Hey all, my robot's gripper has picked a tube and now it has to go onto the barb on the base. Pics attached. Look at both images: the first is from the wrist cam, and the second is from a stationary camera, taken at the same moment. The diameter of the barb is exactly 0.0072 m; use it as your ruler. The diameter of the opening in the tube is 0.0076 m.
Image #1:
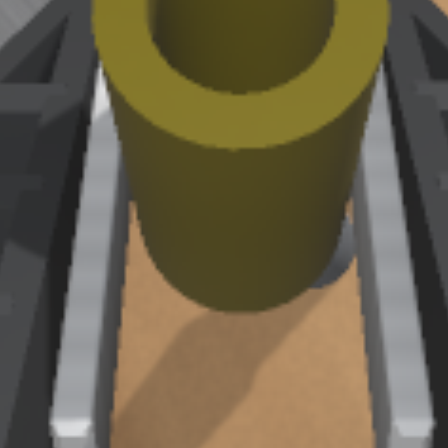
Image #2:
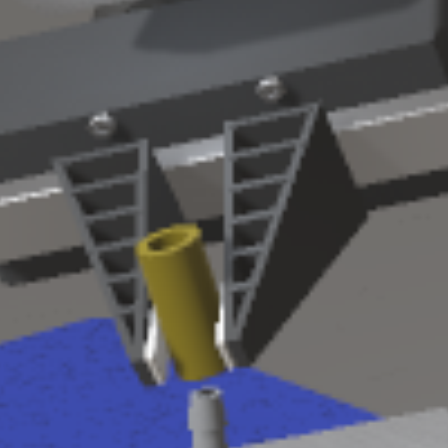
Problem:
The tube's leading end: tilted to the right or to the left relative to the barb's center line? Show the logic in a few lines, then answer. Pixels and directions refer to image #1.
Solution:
Leading end at (241, 205)
20 mm back along its center line: (240, 63)
If it were straight, that would be at (159, 136)
The difference has a component of 77.8 px to the right
At about 22.5 px/mm, that's 77.8 / 22.5 = 3.5 mm
Its tail end leans asin(3.5 / 20) = 10° that way, so its leading end points to the left
So: left
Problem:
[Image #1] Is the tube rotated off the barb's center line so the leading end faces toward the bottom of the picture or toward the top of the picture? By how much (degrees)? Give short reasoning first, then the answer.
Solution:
Leading end at (241, 205)
20 mm back along its center line: (240, 63)
If it were straight, that would be at (159, 136)
The difference has a component of 73.0 px toward the top of the picture
At about 23.18 px/mm, that's 73.0 / 23.18 = 3.1 mm
Its tail end leans asin(3.1 / 20) = 9° that way, so its leading end points toward the bottom of the picture
So: down, 9°
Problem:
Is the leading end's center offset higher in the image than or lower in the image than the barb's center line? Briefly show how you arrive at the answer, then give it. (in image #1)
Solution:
Leading end at (241, 205), barb at (260, 190)
Gap along the axis ≈ 4.7 mm
Pushed straight on, it lands at (254, 217)
Its miss has a component of 26.8 px toward the bottom of the picture
Scale that way ≈ 16.99 px/mm
Offset = 26.8 / 16.99 = 1.6 mm
So: lower
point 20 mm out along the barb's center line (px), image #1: (191, 122)
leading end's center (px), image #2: (207, 365)
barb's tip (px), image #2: (205, 393)
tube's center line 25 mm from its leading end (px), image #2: (168, 244)
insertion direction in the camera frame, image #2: [0.05, 0.99, 0.14]
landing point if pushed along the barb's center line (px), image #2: (209, 390)
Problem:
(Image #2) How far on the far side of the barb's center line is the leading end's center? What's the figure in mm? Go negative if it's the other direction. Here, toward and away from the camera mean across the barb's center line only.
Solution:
+1.4
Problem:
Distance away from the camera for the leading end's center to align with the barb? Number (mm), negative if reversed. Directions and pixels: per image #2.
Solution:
-1.4
